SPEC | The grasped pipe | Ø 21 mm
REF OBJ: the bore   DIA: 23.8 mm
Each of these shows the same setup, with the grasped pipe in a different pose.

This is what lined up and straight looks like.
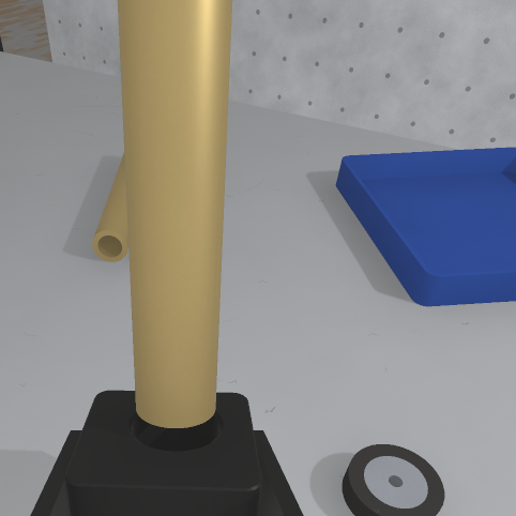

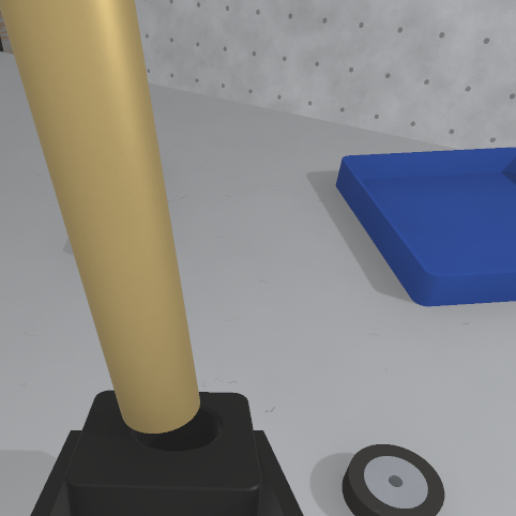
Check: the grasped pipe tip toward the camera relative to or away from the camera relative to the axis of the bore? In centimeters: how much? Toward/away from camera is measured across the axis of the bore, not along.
0.00 cm
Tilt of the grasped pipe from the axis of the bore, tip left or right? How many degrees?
right, 9°
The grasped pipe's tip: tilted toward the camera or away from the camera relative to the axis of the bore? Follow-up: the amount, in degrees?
away, 11°
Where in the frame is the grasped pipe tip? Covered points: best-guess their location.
(160, 405)
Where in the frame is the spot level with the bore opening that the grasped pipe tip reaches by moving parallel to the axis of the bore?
(160, 423)

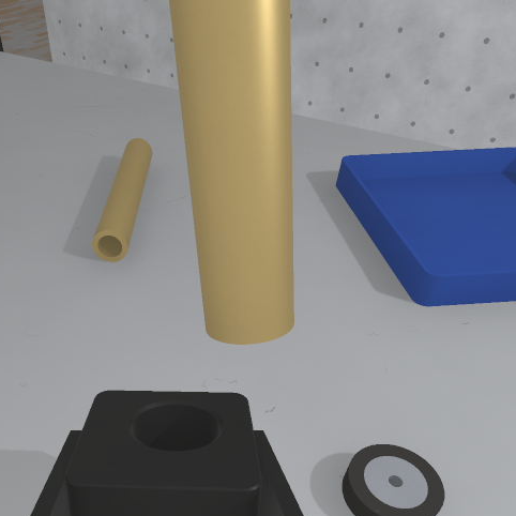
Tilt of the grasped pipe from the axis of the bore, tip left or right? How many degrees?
right, 7°
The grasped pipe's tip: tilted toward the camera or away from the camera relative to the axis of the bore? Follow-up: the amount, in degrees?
away, 3°
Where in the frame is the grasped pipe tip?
(249, 324)
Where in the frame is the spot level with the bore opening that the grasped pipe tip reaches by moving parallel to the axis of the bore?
(242, 424)

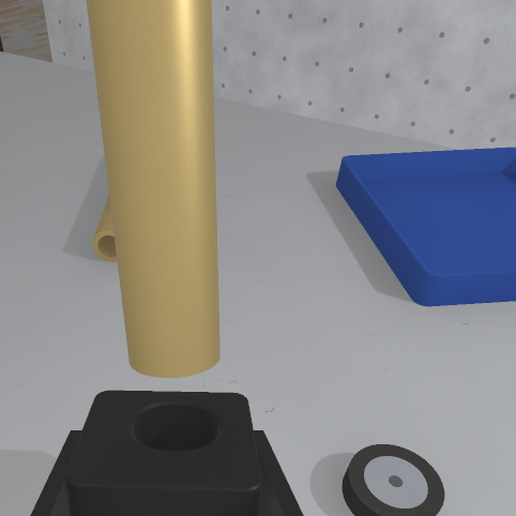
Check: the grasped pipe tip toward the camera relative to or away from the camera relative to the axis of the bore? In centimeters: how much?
toward, 0.88 cm
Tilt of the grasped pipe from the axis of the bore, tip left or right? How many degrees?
right, 4°
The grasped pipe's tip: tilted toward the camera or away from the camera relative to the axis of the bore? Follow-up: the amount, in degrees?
0°
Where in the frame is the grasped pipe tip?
(174, 357)
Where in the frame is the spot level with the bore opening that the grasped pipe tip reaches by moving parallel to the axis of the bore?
(174, 441)

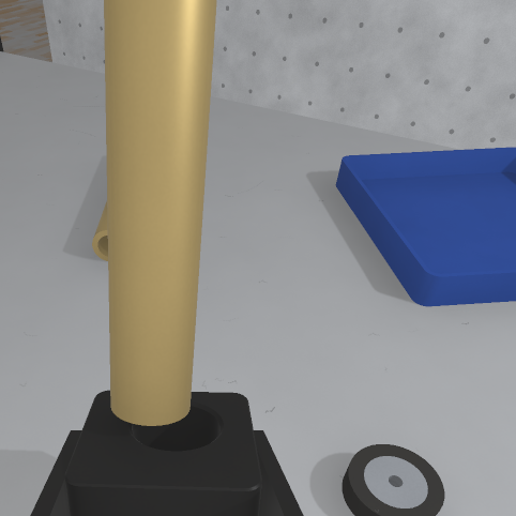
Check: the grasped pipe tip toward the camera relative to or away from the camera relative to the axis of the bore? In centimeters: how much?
away, 0.07 cm
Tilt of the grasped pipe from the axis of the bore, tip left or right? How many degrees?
left, 3°
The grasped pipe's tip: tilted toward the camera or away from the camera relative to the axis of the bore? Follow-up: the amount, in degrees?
toward, 1°
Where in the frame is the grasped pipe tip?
(150, 405)
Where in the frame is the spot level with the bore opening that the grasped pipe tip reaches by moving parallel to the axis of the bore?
(151, 422)

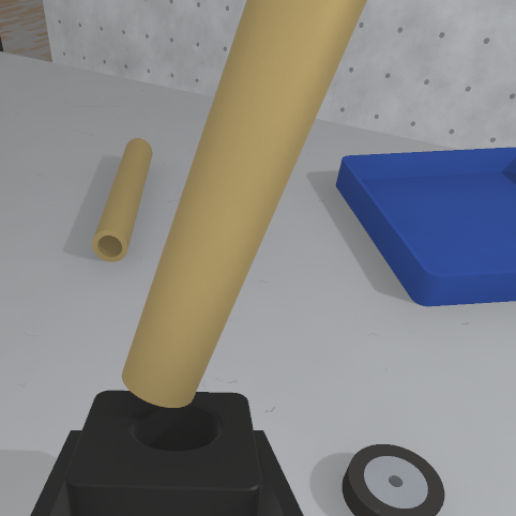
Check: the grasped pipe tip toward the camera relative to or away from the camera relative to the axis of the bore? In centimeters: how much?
away, 0.89 cm
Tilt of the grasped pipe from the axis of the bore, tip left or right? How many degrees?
left, 19°
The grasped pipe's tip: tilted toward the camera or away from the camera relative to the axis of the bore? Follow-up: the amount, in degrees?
away, 4°
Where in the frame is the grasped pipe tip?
(158, 384)
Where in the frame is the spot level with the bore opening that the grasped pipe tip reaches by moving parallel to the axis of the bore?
(158, 407)

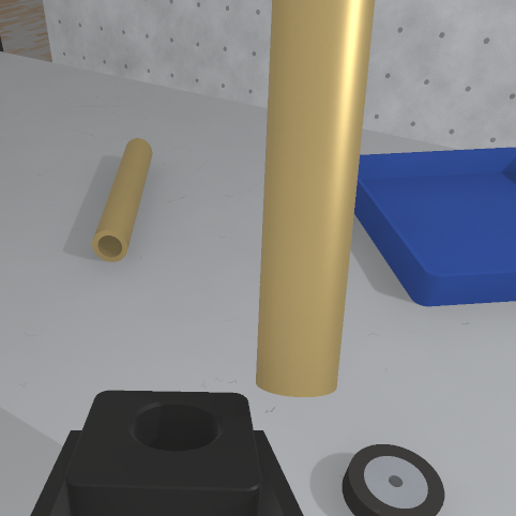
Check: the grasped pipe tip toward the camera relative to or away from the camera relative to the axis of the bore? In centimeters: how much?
away, 0.91 cm
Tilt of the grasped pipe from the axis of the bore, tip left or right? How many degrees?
right, 2°
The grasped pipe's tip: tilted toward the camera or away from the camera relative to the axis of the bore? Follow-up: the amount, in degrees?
toward, 9°
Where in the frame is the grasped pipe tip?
(295, 383)
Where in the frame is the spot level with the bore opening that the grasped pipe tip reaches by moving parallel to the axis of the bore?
(291, 414)

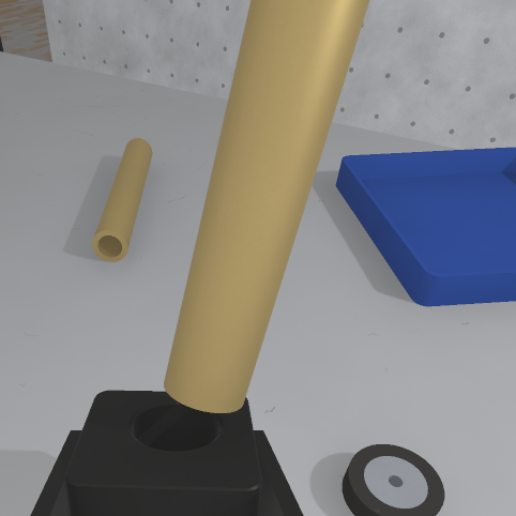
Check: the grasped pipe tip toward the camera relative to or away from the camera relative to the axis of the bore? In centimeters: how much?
toward, 0.13 cm
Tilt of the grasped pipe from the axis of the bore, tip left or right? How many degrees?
left, 12°
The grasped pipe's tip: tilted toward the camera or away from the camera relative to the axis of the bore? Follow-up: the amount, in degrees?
toward, 2°
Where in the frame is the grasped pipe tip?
(203, 391)
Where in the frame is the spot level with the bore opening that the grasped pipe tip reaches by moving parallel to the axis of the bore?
(202, 426)
